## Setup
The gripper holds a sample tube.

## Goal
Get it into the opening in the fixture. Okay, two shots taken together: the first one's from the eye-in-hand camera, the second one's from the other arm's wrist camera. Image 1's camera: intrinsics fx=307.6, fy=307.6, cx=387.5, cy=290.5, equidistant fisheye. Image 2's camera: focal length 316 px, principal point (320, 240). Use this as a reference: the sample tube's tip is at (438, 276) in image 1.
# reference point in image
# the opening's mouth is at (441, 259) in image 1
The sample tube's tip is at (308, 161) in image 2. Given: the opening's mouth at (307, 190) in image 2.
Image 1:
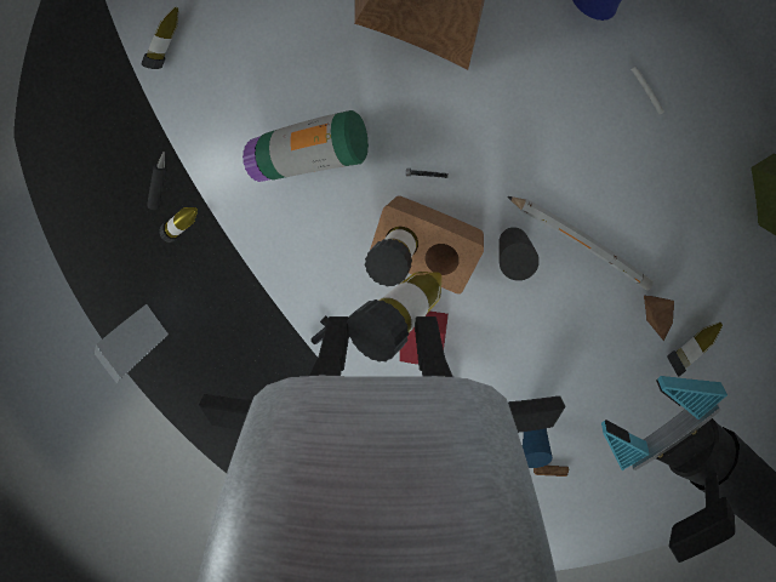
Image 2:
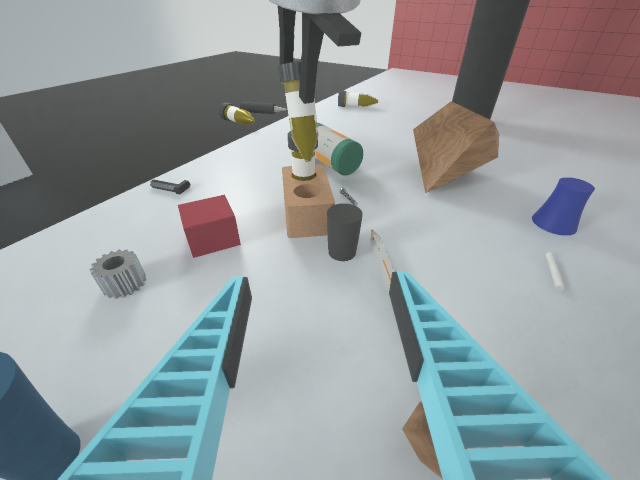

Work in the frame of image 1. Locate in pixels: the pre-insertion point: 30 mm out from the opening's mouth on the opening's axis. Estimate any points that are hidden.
(435, 280)
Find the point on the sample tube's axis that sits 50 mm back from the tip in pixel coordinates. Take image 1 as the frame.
(391, 318)
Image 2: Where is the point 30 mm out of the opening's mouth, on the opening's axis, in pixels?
(306, 156)
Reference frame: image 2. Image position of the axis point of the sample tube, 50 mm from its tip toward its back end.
(299, 90)
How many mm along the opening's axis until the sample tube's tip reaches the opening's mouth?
26.5 mm
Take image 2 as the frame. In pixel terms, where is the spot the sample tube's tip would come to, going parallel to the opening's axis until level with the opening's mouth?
(308, 190)
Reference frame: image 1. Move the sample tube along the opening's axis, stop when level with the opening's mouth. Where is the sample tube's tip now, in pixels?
(443, 258)
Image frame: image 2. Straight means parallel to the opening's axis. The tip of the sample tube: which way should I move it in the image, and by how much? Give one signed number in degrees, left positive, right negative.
6°
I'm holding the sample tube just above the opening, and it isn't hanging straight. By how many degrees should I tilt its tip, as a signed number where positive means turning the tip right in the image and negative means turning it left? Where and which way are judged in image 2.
-6°
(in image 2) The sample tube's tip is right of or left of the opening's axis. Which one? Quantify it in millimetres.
right, 1.5 mm
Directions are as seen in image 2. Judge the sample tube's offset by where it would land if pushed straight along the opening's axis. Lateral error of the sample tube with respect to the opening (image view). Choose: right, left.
Right
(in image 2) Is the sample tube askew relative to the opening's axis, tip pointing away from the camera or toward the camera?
toward
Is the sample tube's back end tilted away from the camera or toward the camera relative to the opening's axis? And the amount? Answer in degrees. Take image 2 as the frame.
away, 16°
